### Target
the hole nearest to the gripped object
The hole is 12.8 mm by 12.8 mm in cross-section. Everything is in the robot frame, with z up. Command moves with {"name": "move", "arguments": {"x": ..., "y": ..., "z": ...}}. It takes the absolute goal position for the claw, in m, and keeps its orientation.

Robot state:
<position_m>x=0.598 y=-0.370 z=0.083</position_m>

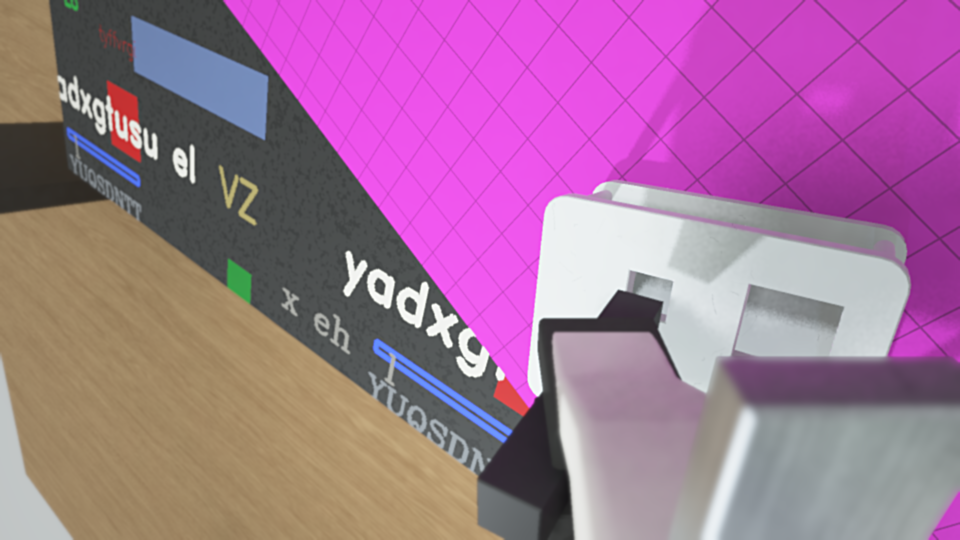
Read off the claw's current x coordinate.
0.598 m
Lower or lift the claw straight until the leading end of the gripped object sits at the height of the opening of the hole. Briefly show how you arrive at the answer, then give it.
Now at x=0.598 y=-0.370 z=0.083
Move by x=0.000 y=0.000 z=-0.012
x: 0.598 + 0.000 = 0.598
y: -0.370 + 0.000 = -0.370
z: 0.083 - 0.012 = 0.071
Final answer: {"name": "move", "arguments": {"x": 0.598, "y": -0.370, "z": 0.071}}
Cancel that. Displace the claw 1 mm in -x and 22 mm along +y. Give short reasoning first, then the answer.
Now at x=0.598 y=-0.370 z=0.083
Move by x=-0.001 y=0.022 z=0.000
x: 0.598 - 0.001 = 0.597
y: -0.370 + 0.022 = -0.348
z: 0.083 + 0.000 = 0.083
Final answer: {"name": "move", "arguments": {"x": 0.597, "y": -0.348, "z": 0.083}}
